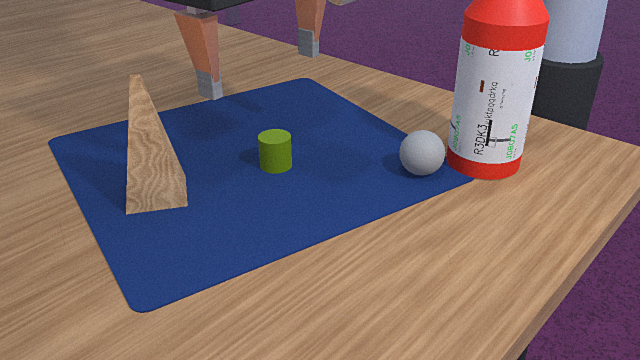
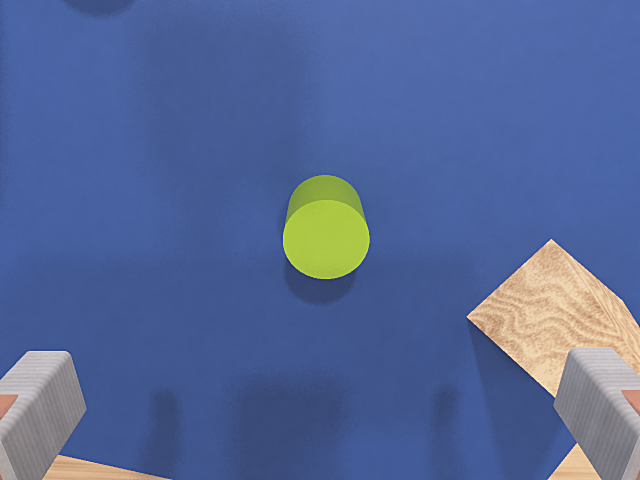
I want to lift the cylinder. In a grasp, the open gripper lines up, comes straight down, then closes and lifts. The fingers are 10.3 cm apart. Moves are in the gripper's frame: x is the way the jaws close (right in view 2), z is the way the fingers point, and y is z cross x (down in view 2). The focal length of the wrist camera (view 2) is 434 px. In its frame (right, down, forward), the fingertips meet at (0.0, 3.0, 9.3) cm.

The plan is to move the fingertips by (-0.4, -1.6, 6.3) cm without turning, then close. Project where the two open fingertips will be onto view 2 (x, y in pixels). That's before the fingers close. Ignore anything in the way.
(150, 209) and (461, 207)

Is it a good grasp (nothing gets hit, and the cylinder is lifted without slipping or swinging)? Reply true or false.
true
